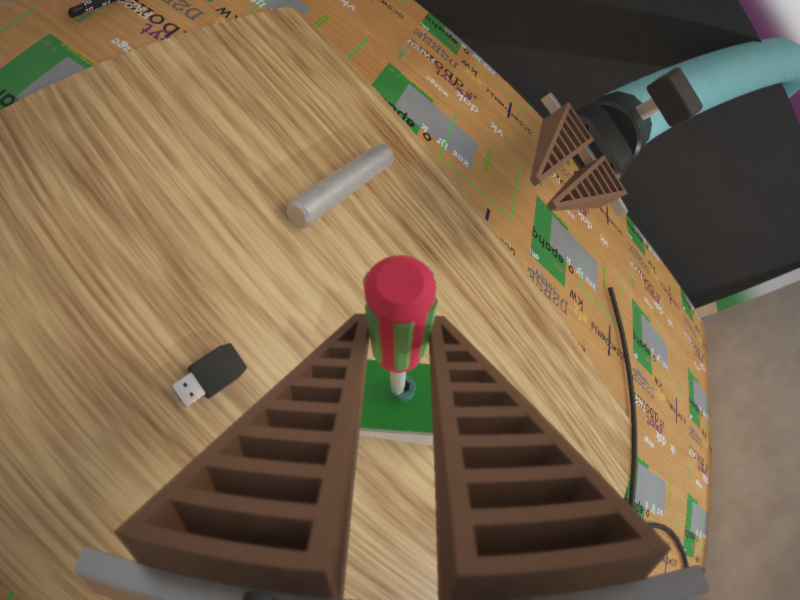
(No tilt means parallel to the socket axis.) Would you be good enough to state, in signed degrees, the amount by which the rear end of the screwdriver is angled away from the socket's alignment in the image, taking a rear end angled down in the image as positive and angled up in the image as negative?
+3°
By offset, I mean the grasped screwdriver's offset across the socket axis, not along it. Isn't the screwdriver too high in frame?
No
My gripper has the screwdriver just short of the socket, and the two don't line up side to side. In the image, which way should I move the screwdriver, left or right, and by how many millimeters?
Right, 3.2 mm
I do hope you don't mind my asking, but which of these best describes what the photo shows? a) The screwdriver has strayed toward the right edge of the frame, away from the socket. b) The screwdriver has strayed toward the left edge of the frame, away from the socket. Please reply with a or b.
b
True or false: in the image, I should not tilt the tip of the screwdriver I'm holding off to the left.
False
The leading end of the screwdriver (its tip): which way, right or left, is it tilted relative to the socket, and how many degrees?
Right, 2°
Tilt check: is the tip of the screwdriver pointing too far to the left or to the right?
right
